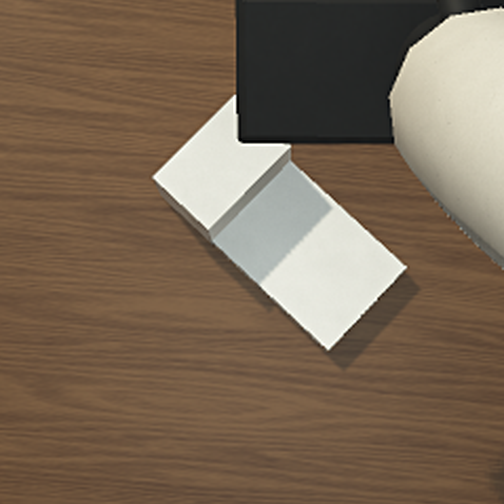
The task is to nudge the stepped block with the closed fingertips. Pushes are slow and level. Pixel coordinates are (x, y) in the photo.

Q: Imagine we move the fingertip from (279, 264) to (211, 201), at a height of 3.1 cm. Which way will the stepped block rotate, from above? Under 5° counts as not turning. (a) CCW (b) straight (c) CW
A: c
